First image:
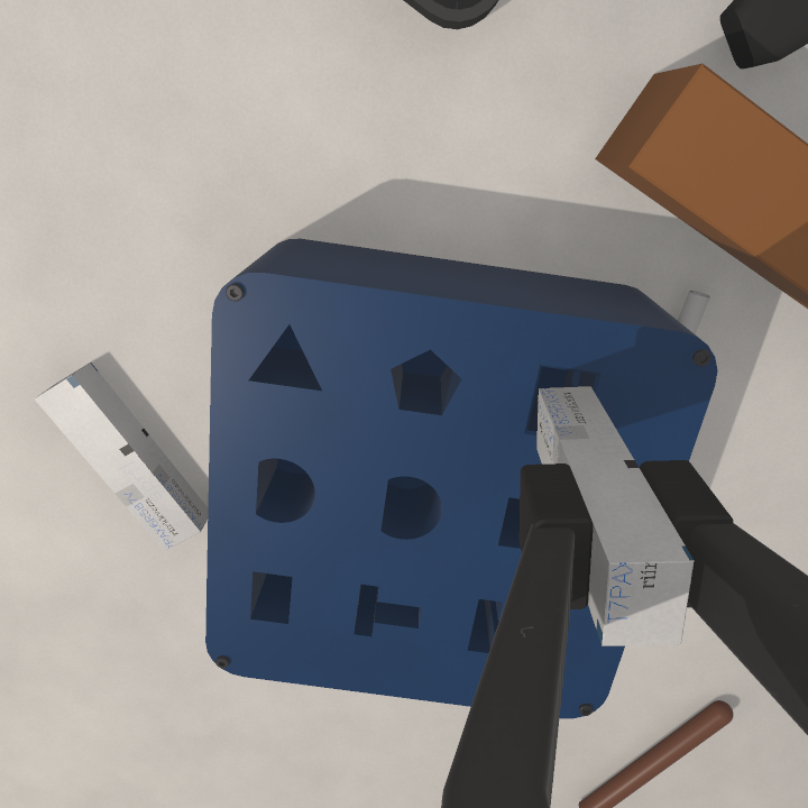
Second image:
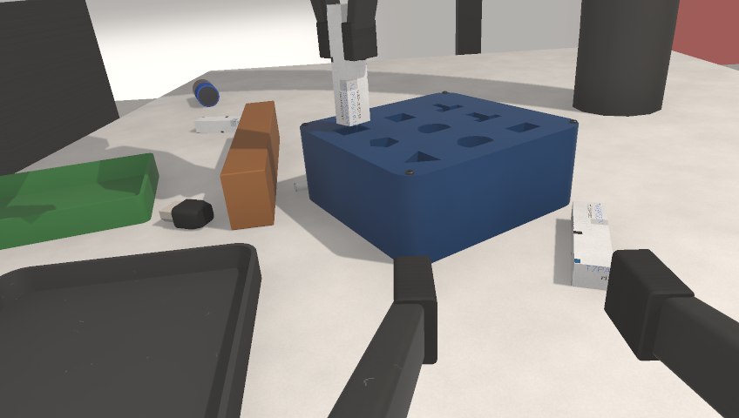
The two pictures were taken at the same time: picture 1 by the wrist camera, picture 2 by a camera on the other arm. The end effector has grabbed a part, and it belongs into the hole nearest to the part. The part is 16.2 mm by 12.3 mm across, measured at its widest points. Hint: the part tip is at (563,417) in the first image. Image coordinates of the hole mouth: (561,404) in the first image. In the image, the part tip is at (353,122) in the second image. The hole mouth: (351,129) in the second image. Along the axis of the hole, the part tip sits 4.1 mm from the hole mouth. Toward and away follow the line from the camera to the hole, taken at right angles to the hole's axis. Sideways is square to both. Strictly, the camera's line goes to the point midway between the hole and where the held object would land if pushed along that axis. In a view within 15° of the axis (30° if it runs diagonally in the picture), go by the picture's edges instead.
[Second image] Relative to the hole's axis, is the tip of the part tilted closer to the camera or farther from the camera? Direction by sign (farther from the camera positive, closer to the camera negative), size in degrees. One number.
-1

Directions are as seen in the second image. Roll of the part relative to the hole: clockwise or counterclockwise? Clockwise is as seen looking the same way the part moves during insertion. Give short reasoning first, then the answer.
Across its tip, its midline runs from (343,125) to (363,119)
Matched to the hole, that would run from (341,124) to (364,119)
So it's rolled about 11° counterclockwise
=> counterclockwise

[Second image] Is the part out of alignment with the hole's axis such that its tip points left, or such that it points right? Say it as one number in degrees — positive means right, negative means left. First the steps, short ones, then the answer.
Tip at (353,122)
50 mm back along its center line: (346,35)
If it were straight, that would be at (345,35)
The difference has a component of 1.0 px right
At about 1.78 px/mm, that's 1.0 / 1.78 = 0.6 mm
Its tail end leans asin(0.6 / 50) = 1° that way, so its tip points left
=> -1

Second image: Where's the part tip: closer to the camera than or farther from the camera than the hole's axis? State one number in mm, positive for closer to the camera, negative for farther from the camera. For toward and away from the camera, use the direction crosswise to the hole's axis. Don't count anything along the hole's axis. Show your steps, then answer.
The second image: tip at (353,122), hole at (351,129)
The first image: tip at (563,417), hole at (561,404)
Let g be the gap along the axis, d the offset away from the second image's camera, and s the offset to the right in the second image
s ≈ 1.7 mm
In the second image it looks 4.2 mm out along the axis: 0.96 g + 0.28 d = 4.2
In the first image it looks 3.2 mm out along the axis: 0.43 g + 0.81 d + 0.39 s = 3.2
Solving: g = 4.1 mm, d = 1.0 mm
=> -1.0

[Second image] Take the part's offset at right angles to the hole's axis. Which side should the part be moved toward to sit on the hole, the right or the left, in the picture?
left

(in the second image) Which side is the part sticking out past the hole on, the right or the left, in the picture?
right
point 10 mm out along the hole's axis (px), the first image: (569,420)
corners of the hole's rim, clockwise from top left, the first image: (542,367), (597,375), (580,438), (527,431)
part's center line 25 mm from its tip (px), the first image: (586,469)
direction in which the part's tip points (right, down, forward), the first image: [0.03, -0.41, 0.91]
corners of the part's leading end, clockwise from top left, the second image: (336,123), (356,118), (370,120), (350,126)
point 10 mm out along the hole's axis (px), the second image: (349,113)
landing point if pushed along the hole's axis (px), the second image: (354,128)
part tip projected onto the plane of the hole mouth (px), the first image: (560,411)

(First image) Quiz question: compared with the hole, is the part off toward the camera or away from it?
Away from it

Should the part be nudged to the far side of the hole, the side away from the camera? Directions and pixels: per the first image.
No
